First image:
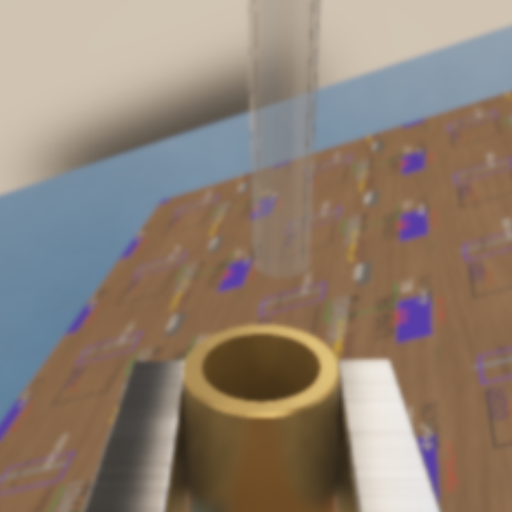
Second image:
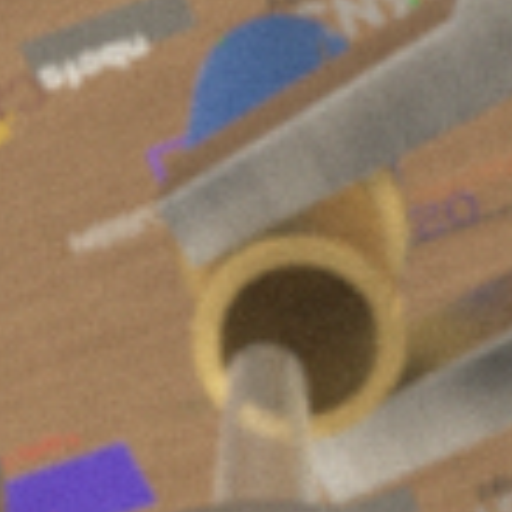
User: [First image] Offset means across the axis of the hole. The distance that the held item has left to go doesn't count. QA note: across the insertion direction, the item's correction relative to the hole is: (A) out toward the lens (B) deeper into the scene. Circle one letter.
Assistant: A

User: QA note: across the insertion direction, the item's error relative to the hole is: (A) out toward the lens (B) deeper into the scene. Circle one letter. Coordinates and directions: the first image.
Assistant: B

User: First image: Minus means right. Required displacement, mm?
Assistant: 2.7 mm
